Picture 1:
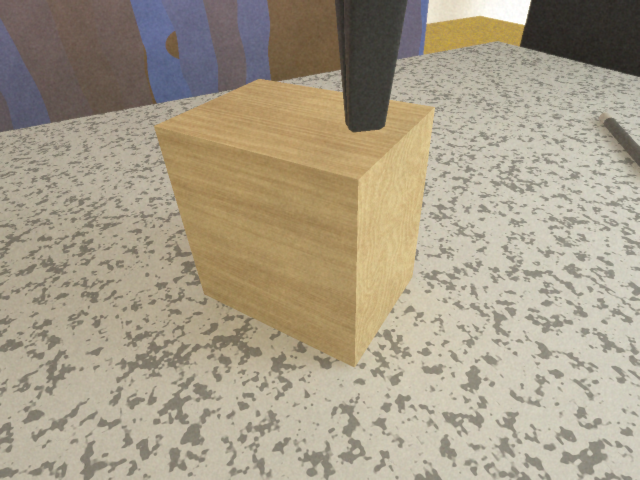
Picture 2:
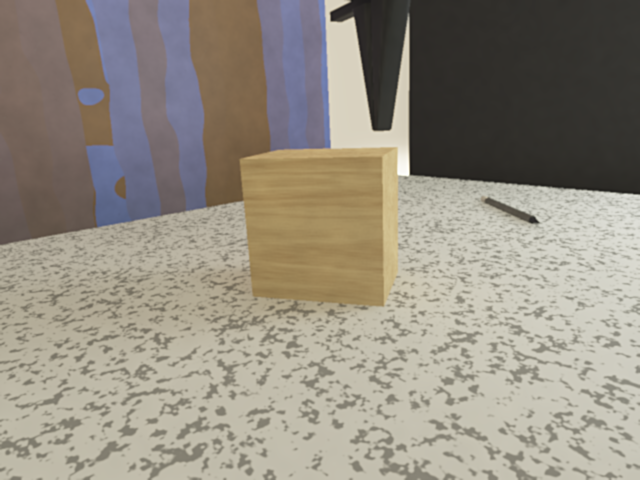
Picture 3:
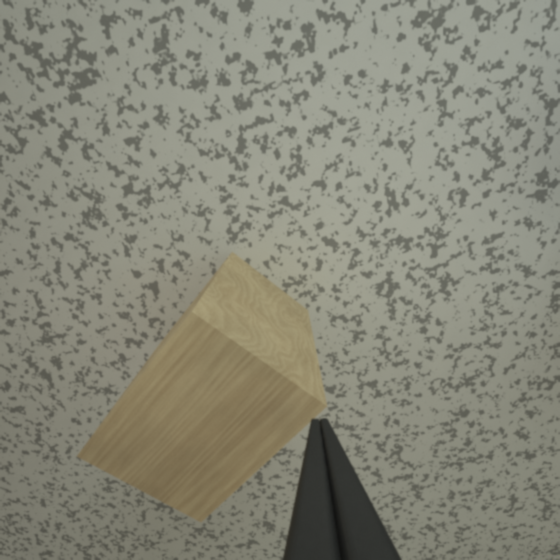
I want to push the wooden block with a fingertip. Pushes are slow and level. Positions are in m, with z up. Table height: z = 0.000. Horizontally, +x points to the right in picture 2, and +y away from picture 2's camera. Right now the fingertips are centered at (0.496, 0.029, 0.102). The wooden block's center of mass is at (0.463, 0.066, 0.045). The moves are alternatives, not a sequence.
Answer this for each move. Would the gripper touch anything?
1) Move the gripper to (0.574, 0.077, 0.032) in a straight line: No
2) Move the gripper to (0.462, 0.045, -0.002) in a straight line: Yes
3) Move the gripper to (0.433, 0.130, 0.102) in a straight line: No
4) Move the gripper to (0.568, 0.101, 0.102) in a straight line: No
